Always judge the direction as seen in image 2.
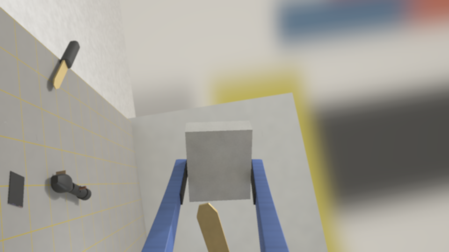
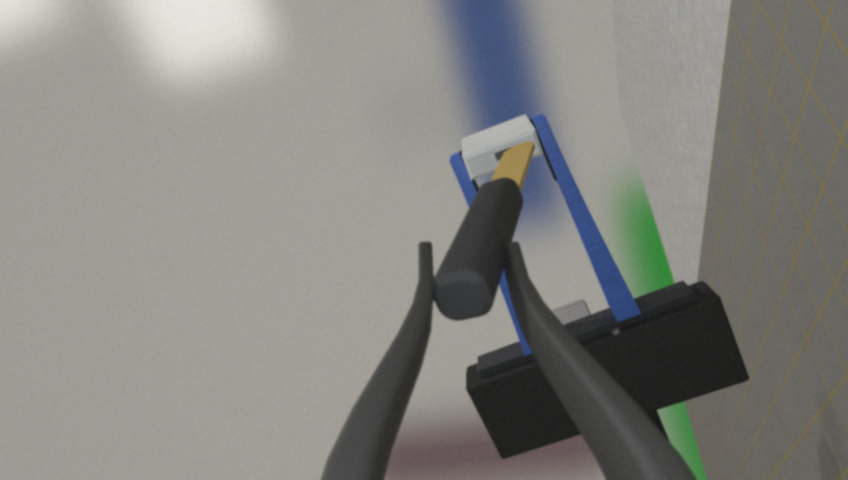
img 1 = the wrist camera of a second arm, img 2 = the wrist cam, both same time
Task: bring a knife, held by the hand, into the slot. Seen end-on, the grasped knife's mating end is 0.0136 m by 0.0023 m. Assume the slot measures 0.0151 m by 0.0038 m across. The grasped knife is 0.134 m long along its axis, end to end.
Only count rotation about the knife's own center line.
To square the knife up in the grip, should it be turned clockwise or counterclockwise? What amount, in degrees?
Clockwise, 24°
